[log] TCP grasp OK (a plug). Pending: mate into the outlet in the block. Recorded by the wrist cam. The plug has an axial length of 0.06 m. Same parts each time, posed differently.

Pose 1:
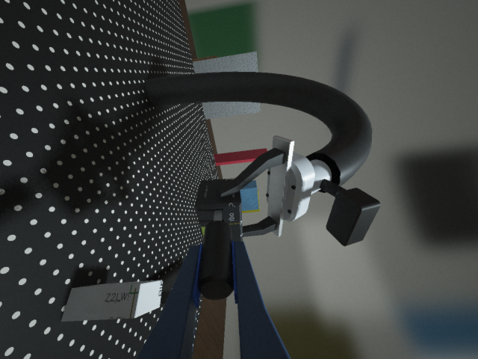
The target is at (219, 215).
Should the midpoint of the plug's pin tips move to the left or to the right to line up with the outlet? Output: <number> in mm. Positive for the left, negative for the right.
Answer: 0.0

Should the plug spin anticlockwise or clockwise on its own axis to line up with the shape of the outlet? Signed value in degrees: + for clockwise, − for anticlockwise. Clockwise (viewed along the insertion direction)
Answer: 0

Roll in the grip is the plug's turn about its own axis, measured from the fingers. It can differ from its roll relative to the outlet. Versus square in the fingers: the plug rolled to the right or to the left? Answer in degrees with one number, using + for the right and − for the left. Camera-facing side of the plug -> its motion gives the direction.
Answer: 0

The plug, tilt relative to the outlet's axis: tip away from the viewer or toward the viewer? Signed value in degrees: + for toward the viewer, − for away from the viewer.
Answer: 0
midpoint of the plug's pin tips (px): (219, 215)

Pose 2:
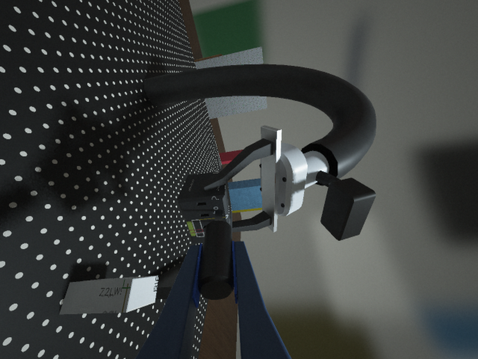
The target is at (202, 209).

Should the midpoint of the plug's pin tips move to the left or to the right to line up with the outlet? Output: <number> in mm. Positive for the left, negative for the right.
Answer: 14.3

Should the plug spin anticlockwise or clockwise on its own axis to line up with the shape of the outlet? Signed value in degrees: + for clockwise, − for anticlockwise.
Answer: -8

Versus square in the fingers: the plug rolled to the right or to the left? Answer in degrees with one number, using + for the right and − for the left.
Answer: 5

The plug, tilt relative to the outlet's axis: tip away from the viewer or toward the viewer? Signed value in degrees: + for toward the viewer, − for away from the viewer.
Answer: -1
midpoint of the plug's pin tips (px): (219, 215)

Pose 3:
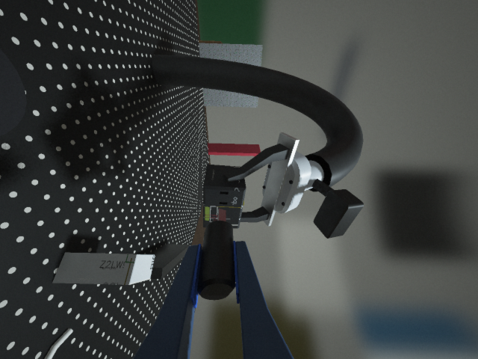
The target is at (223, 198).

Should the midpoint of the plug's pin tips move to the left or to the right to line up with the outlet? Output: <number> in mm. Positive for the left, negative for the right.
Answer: -3.6

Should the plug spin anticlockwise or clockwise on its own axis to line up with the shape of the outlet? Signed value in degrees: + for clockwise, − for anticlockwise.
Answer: -18

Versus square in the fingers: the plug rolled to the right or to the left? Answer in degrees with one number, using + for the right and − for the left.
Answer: 27

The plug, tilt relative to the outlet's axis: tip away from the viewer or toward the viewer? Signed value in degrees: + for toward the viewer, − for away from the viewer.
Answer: 0
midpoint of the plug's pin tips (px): (219, 214)

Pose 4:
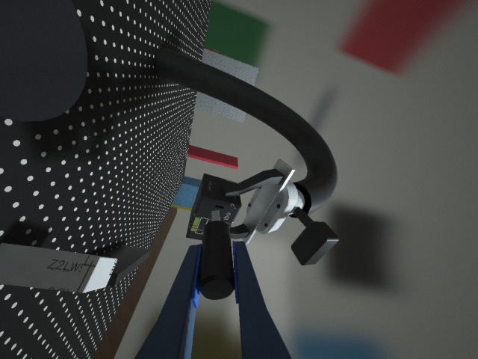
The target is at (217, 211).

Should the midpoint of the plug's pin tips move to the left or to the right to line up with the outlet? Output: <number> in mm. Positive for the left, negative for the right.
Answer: -0.7

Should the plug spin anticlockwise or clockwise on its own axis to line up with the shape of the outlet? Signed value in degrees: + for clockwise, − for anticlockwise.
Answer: 24

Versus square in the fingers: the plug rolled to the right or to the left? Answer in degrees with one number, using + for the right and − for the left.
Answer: 0

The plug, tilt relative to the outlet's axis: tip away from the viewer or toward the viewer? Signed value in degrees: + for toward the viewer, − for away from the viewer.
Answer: -2
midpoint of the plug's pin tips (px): (216, 216)

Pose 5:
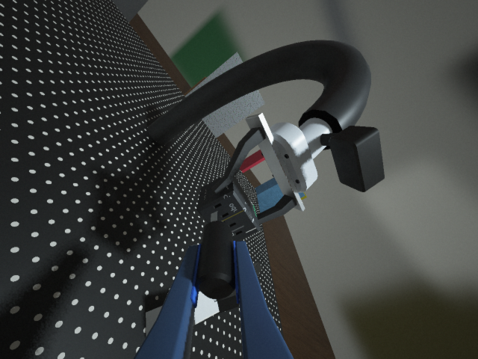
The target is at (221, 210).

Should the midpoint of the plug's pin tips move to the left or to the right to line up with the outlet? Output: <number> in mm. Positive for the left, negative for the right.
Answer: -2.2

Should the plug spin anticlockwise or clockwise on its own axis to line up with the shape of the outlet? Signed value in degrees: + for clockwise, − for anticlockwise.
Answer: -2

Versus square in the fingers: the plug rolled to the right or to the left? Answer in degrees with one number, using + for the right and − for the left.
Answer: -25

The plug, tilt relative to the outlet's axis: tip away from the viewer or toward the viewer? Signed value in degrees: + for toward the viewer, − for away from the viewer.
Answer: 0
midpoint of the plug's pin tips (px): (218, 217)
